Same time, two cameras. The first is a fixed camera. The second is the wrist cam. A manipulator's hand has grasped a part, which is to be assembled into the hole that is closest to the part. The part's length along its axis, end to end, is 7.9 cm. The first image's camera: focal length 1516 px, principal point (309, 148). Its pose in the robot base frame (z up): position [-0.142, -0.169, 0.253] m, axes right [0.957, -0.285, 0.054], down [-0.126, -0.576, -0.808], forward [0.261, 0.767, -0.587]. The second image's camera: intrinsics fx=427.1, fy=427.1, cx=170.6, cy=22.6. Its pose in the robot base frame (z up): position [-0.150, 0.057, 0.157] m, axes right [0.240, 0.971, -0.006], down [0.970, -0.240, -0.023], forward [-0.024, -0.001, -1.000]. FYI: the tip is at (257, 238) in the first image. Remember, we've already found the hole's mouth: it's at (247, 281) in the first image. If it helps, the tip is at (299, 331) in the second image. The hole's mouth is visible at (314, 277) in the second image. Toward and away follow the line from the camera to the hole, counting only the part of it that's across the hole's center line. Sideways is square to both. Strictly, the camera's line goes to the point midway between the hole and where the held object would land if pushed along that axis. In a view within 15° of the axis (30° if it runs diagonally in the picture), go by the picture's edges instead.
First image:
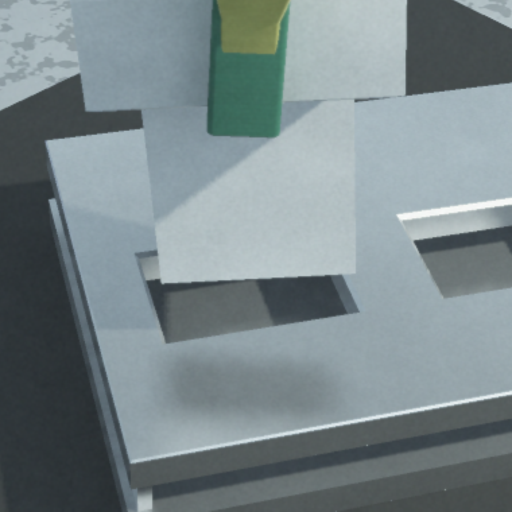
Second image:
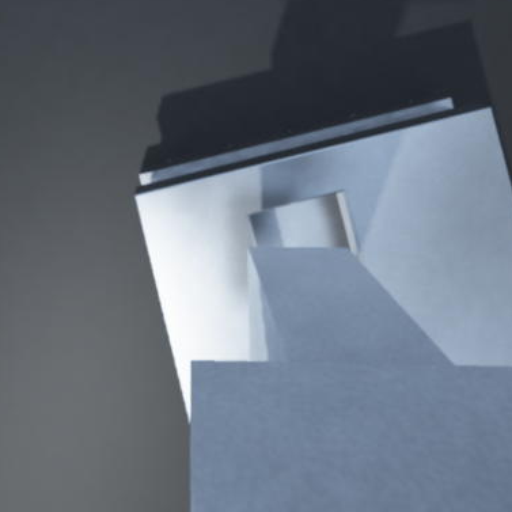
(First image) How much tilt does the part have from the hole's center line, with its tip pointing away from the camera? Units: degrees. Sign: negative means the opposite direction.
1

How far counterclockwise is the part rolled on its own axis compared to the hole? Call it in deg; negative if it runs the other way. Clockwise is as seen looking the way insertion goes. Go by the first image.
-14

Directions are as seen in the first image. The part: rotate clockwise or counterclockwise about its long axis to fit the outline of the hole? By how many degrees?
Counterclockwise, 14°

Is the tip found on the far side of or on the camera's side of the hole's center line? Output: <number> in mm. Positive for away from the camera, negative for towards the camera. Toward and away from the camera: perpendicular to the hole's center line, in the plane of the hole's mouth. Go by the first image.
-11

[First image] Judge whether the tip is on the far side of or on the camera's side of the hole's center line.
Camera's side

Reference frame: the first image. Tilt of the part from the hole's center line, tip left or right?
Right

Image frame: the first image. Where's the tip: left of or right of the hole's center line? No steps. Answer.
Right

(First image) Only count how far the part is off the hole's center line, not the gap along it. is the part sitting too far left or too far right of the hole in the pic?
too far right

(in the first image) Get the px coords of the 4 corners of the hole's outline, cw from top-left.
(139, 255), (322, 228), (360, 309), (165, 340)

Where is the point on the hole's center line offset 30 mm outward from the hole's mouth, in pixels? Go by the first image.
(252, 175)

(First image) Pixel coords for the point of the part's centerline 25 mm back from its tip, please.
(251, 144)

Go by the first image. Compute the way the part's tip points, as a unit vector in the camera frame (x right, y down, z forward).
[0.03, 0.79, 0.61]

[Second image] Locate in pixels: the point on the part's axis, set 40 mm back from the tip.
(369, 490)

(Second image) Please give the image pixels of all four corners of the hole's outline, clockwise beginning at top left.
(249, 216), (343, 192), (380, 338), (285, 361)

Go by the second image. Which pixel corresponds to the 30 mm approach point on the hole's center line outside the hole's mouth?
(358, 352)

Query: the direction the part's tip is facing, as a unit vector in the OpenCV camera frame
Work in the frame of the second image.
[0.03, 0.10, 0.99]

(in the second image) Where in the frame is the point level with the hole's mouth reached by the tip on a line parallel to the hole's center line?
(278, 281)

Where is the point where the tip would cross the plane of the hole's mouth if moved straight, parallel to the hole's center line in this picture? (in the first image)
(254, 314)

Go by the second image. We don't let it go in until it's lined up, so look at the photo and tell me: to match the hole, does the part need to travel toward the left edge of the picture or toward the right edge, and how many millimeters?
Toward the right edge, 10 mm

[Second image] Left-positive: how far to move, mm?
-10 mm
